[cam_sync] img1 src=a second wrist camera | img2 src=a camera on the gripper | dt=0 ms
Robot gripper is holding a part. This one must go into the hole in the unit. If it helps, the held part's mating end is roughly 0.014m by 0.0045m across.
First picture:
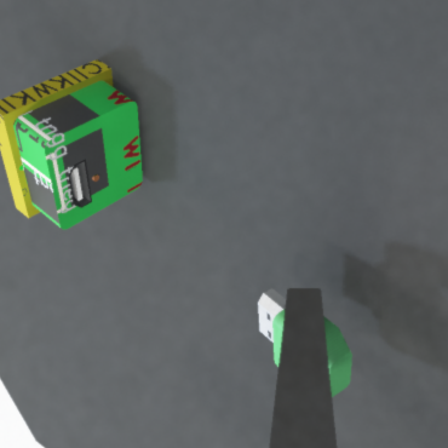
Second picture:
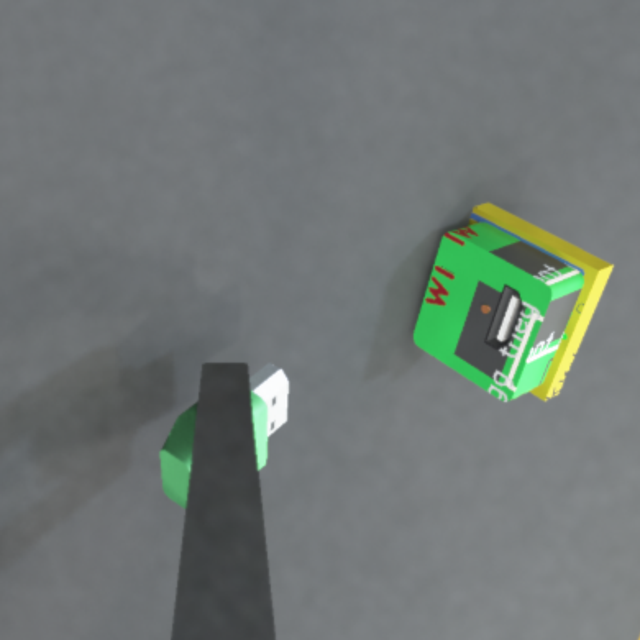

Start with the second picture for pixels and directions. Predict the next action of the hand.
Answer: Tilt the part's back end 14° up in the image, pivoting on its leading end. Move the part 3.3 mm down in the image and 2.4 mm closer to the camera. Then guide it straight in.
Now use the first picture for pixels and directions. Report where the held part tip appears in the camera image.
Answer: (265, 312)
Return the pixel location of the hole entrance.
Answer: (80, 185)
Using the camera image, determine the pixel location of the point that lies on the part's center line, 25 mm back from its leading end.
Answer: (333, 369)
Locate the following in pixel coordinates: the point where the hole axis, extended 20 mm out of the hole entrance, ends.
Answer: (128, 223)
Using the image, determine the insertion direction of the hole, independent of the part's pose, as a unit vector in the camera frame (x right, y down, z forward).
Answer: [-0.76, -0.56, 0.32]
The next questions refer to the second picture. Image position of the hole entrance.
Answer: (504, 319)
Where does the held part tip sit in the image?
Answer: (278, 395)
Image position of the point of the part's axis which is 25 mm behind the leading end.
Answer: (186, 472)
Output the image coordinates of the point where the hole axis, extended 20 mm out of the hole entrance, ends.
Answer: (449, 343)
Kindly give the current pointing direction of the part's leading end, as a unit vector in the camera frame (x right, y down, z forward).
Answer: [0.66, -0.52, 0.55]
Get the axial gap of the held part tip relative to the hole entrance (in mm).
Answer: 66.0 mm
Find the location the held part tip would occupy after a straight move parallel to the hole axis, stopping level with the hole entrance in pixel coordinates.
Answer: (490, 309)
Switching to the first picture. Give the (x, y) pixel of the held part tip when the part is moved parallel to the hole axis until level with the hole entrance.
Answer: (92, 180)
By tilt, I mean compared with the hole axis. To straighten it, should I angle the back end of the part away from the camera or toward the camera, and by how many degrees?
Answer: Away from the camera, 14 degrees
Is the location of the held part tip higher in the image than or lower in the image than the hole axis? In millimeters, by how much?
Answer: Higher, 3.2 mm
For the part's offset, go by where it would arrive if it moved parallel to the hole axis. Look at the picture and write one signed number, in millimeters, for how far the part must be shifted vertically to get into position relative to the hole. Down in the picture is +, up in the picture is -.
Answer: +3.2 mm
